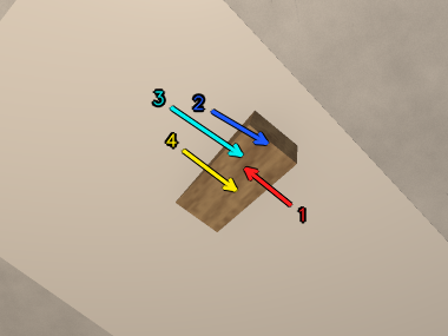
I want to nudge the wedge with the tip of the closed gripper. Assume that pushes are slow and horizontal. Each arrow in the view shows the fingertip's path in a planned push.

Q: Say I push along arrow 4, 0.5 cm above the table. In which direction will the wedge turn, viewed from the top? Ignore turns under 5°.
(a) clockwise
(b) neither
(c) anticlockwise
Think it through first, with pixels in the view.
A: The push goes from [184, 151] to [234, 189].
In the view, it goes mostly right.
The center of mass is at [244, 167].
The push's line passes below the center of mass.
Pushing right, below the center of mass, turns it counterclockwise.
Answer: c
